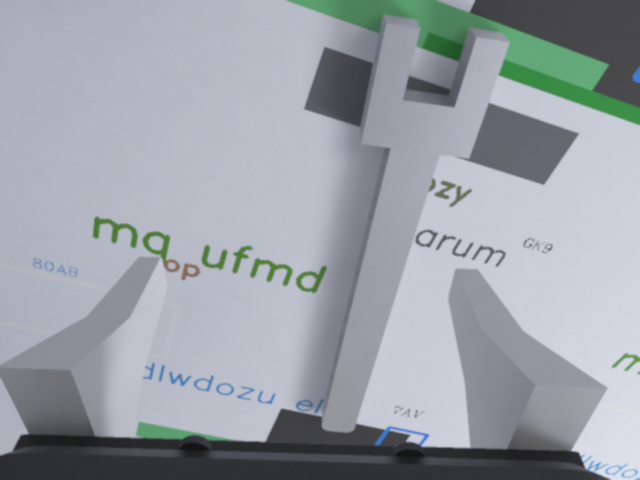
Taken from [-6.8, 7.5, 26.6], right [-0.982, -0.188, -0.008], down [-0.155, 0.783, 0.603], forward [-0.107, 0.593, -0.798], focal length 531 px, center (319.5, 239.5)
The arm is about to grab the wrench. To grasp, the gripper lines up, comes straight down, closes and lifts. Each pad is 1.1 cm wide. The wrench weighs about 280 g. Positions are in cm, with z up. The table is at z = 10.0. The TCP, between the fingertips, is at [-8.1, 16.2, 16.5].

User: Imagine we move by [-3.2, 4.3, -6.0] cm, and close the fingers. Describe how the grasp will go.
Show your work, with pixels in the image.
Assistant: Open fingertips: [283, 267] and [464, 274]
Their height above the table: 0.5 cm
Way in: clear.
The fingers overlap it by 0.4 cm from their tips.
Width at the pads: 1.7 cm
Once gripped, the pads press on it about 5° from head-on.
Weight: about 280 g
Center of mass: [381, 262], 0.4 cm horizontally from the middle of where it's gripped
The pads can hold that.
Answer: It's held firmly, and lifts cleanly.
